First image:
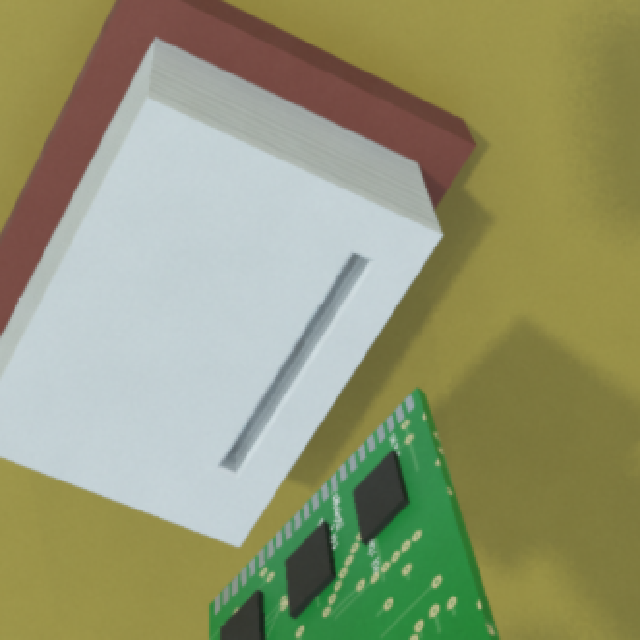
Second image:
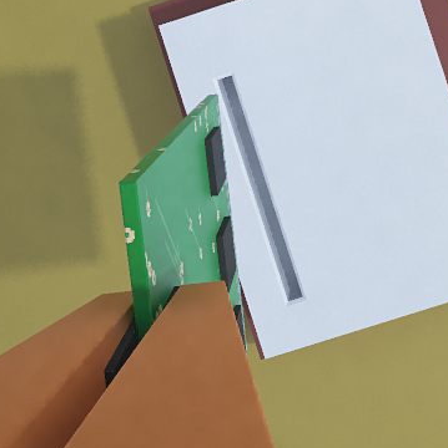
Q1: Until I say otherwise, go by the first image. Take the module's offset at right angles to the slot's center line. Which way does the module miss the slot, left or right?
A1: right
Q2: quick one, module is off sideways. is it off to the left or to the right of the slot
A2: to the right
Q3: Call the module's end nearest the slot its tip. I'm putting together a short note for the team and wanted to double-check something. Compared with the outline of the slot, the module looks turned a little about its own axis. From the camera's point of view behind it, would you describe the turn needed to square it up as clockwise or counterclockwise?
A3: Counterclockwise
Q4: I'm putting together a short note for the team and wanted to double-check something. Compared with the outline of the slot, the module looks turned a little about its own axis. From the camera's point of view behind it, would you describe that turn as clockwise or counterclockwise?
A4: Clockwise
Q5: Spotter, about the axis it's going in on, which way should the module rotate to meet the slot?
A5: Counterclockwise
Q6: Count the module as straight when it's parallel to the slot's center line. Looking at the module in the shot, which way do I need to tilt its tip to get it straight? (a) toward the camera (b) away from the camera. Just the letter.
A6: a
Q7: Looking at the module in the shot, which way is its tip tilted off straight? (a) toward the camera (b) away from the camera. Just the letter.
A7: b
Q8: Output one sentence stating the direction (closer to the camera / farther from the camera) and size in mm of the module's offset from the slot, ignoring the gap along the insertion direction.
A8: The module is 1 mm closer to the camera.
